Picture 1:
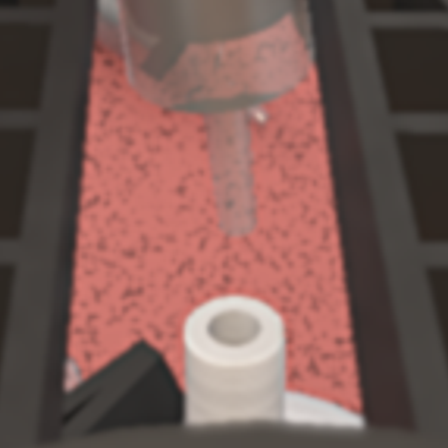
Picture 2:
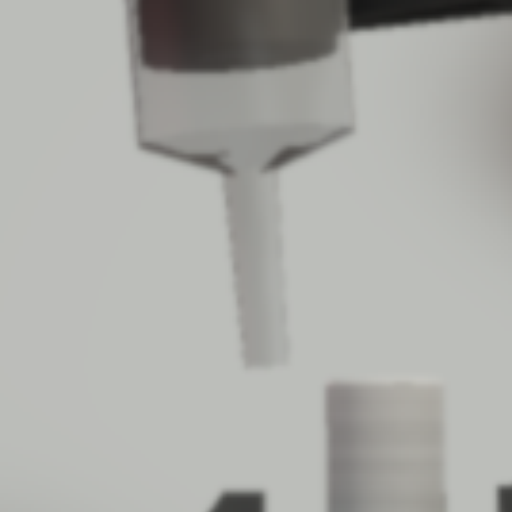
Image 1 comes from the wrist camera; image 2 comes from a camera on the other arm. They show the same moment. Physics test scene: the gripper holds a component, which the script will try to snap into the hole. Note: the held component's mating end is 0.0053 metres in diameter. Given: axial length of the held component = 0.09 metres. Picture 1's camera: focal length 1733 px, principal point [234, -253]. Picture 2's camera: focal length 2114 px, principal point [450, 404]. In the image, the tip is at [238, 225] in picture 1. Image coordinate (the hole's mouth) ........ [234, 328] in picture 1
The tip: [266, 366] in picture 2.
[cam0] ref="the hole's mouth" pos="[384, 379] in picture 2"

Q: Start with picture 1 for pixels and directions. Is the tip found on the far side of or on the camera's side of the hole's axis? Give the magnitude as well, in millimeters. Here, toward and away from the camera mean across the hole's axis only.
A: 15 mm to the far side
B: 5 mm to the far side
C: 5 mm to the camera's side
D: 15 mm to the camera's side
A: A
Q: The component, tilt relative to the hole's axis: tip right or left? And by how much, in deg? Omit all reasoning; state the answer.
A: 5° right
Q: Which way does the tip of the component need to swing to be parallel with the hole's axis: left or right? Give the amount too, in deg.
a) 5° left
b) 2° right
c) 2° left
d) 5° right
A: a
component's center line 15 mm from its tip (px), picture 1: [225, 112]
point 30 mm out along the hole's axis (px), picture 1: [230, 87]
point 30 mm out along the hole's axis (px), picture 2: [380, 46]
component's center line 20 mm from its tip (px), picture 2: [248, 154]
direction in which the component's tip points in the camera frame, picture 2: [0.08, 1.00, 0.02]
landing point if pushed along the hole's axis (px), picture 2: [267, 385]
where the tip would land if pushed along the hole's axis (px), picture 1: [238, 238]
